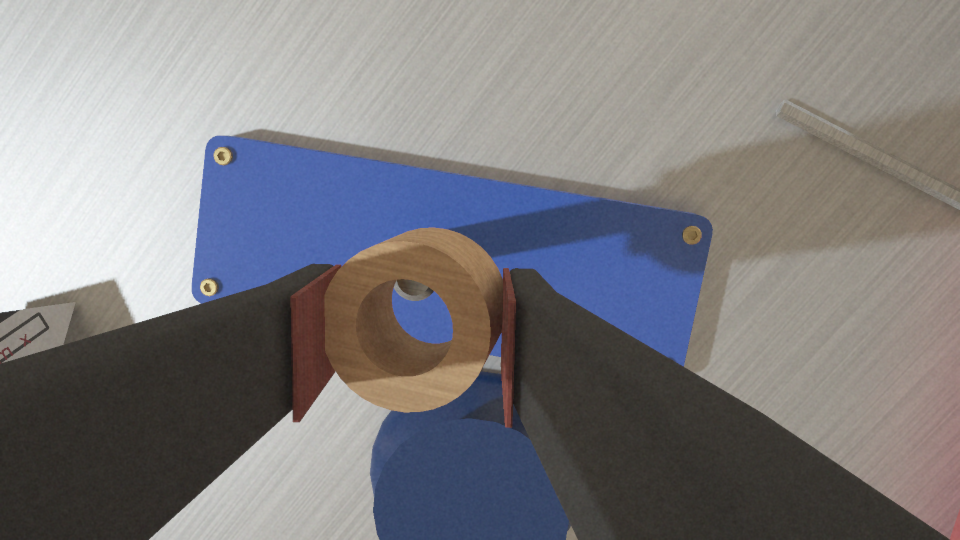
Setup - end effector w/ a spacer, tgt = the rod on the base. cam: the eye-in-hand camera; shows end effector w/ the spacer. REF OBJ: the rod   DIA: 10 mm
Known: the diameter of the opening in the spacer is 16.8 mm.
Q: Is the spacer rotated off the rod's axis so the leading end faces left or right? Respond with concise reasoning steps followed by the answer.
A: Leading end at (433, 301)
20 mm back along its center line: (406, 325)
If it were straight, that would be at (418, 324)
The difference has a component of 11.6 px left
At about 5.83 px/mm, that's 11.6 / 5.83 = 2.0 mm
Its tail end leans asin(2.0 / 20) = 6° that way, so its leading end points right
Answer: Right
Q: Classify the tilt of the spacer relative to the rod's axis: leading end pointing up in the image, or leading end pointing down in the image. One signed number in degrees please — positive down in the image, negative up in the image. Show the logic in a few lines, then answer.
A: Leading end at (433, 301)
20 mm back along its center line: (406, 325)
If it were straight, that would be at (418, 324)
The difference has a component of 1.1 px down in the image
At about 5.74 px/mm, that's 1.1 / 5.74 = 0.2 mm
Its tail end leans asin(0.2 / 20) = 1° that way, so its leading end points up in the image
Answer: -1
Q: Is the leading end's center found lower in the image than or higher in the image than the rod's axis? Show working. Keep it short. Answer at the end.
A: Leading end at (433, 301), rod at (413, 278)
Gap along the axis ≈ 7.6 mm
Pushed straight on, it lands at (437, 294)
Its miss has a component of 15.7 px down in the image
Scale that way ≈ 4.76 px/mm
Offset = 15.7 / 4.76 = 3.3 mm
Answer: Lower
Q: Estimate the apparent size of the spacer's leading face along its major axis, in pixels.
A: 150 px
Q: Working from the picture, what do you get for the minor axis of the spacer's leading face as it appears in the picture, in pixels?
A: 142 px
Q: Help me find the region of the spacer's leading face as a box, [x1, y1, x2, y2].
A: [361, 227, 507, 373]
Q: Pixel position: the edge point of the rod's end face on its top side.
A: (413, 262)
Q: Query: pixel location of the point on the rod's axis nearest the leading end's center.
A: (407, 285)
